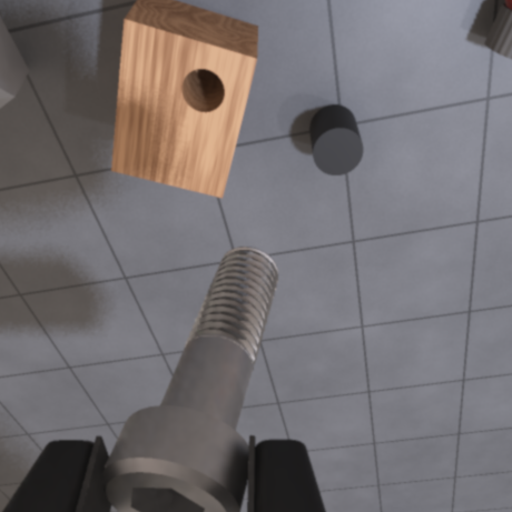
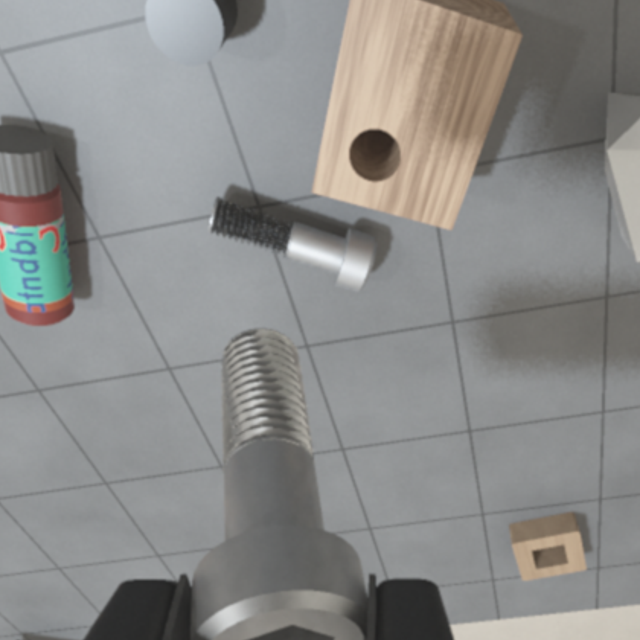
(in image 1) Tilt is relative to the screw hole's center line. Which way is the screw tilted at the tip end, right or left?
Right

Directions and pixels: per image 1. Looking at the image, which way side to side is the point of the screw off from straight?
Right

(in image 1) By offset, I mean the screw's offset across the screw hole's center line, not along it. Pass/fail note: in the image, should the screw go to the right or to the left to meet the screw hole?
To the left
